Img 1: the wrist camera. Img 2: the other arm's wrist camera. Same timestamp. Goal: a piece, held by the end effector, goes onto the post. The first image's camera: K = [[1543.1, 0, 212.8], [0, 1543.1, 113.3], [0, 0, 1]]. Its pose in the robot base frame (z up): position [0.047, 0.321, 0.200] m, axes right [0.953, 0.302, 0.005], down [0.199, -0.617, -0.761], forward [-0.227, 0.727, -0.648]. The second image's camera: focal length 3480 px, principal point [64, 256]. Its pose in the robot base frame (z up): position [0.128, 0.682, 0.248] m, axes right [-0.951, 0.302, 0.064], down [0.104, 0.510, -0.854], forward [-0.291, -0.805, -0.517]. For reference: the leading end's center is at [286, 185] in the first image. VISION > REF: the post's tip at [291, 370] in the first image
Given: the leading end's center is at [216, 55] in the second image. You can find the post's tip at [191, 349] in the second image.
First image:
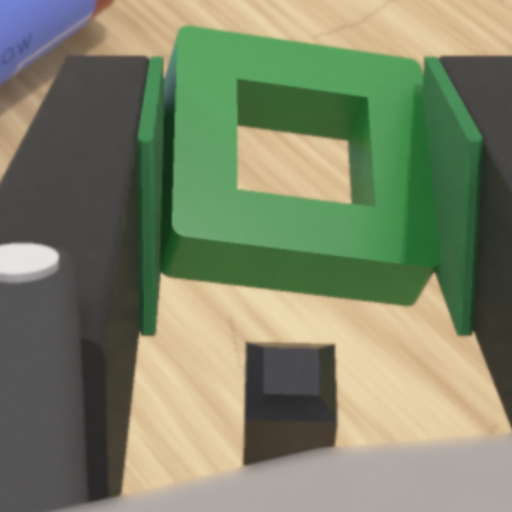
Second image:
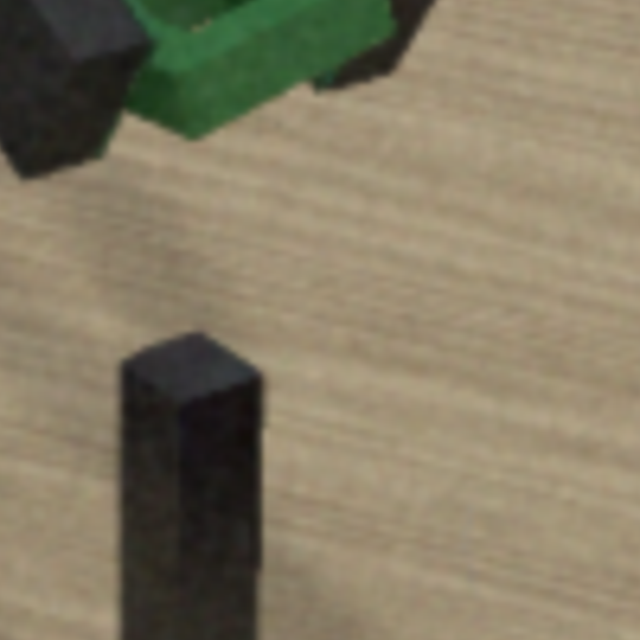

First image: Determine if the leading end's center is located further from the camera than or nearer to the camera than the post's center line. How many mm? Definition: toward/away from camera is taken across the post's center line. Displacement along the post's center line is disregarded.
Further, 0.9 mm
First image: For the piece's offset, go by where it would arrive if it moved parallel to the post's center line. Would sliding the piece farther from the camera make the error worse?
Yes
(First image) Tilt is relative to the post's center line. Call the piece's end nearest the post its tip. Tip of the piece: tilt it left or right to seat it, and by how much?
Right by 12°
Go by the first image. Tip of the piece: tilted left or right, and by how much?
Left by 12°
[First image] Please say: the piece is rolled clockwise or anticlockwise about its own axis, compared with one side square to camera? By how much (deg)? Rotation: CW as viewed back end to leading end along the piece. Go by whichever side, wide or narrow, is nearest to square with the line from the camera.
Anticlockwise, 20°
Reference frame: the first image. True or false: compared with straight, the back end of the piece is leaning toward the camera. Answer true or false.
true
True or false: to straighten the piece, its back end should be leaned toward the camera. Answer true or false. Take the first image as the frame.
false
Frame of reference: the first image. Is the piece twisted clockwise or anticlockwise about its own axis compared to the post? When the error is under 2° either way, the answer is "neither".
neither
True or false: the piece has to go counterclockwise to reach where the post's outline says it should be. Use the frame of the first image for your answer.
False.
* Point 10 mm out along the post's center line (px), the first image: [295, 316]
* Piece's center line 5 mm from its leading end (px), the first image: [299, 153]
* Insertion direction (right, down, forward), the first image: [0.00, 0.68, 0.74]
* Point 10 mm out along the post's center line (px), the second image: [193, 252]
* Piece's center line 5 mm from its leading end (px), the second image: [206, 6]
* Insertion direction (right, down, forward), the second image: [0.00, 0.90, 0.43]
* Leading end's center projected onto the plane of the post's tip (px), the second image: [212, 348]
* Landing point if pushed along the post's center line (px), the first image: [276, 362]
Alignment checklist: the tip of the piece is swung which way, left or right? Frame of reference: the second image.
right
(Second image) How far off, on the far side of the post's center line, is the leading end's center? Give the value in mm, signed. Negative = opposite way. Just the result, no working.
+0.2
